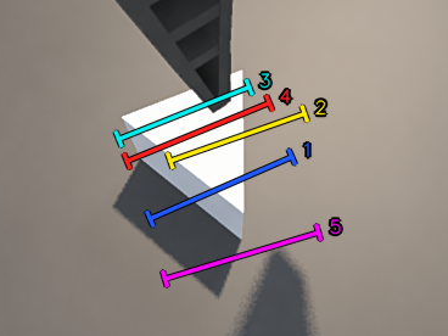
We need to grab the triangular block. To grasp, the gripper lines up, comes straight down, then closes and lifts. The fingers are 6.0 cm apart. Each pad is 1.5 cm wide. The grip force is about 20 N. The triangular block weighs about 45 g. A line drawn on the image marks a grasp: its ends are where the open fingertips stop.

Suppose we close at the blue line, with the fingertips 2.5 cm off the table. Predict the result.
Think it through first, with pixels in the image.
Open fingertips: [150, 218] and [291, 156]
Way in: clear.
The fingers overlap it by 1.2 cm from their tips.
Width at the pads: 2.1 cm
Once gripped, the pads press on it about 25° from head-on.
Weight: about 45 g
Center of mass: [204, 151], 1.9 cm horizontally from the middle of where it's gripped
The pads can hold that.
Answer: It's held firmly, and lifts cleanly.
